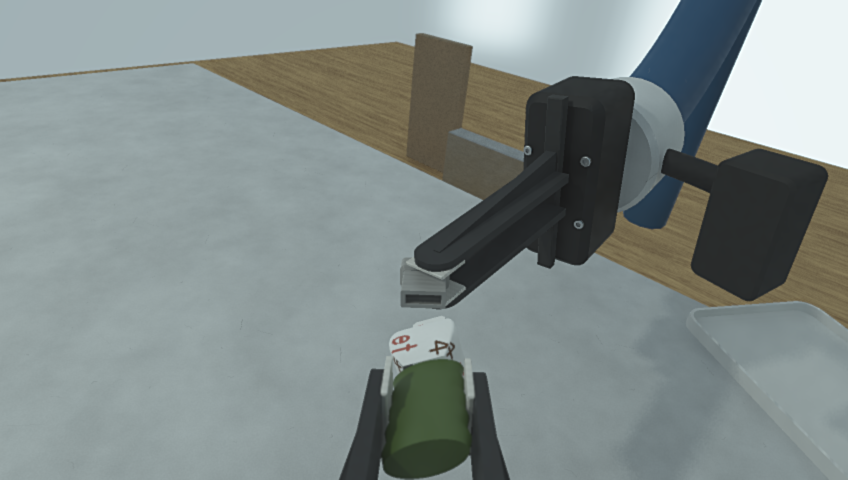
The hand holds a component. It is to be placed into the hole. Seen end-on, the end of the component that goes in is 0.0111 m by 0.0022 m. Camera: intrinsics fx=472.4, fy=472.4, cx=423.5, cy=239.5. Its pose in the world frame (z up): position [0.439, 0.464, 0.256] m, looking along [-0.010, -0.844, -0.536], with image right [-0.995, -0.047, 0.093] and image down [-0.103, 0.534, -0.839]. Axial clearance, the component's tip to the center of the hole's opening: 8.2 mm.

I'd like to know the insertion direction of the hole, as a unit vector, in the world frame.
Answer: [0.00, -0.99, -0.13]
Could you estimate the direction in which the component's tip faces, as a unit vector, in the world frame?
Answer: [-0.01, -0.95, -0.32]
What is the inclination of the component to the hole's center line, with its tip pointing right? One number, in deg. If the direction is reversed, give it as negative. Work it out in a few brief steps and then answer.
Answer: Tip at [429, 321]
50 mm back along its center line: [427, 406]
If it were straight, that would be at [425, 439]
The difference has a component of 0.4 px right
At about 4.19 px/mm, that's 0.4 / 4.19 = 0.1 mm
Its back end leans asin(0.1 / 50) = 0° that way
Answer: 0
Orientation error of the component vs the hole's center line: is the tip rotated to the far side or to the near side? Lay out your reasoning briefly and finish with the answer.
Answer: If it were straight, the component would be seen about 34° from end-on
It's seen about 23° from end-on
Its back end leans 34 - 23 = 11° to the near side, so its tip points to the far side
Answer: far side
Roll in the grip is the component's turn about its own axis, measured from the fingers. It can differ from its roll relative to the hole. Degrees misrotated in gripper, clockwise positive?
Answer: -18°
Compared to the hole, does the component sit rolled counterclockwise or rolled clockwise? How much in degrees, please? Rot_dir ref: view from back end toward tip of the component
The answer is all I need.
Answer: 18 deg counterclockwise
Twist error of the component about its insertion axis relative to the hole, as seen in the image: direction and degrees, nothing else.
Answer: counterclockwise 18°
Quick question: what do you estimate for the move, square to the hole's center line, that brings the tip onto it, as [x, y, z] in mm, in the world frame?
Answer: [2.8, -0.4, 3.1]
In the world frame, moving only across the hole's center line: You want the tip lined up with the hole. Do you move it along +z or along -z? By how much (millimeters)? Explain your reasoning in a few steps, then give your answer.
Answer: Move right ≈ -2.6 mm, along [-1.00, -0.01, 0.06]
Move to the far side ≈ -3.3 mm, along [-0.06, 0.13, -0.99]
z: -2.6 × 0.06 + -3.3 × -0.99 = 3.1 mm
Answer: 3.1 mm +z
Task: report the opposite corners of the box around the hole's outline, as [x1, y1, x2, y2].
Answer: [405, 294, 441, 304]
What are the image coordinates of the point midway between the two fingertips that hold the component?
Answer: [427, 384]
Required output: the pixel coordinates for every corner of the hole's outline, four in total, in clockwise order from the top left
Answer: [405, 294], [441, 295], [441, 304], [405, 303]
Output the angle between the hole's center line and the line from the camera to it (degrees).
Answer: 32
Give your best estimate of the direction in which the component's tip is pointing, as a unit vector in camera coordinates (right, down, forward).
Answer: [0.02, -0.23, 0.97]
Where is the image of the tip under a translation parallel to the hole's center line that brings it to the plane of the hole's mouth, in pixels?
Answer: [430, 308]
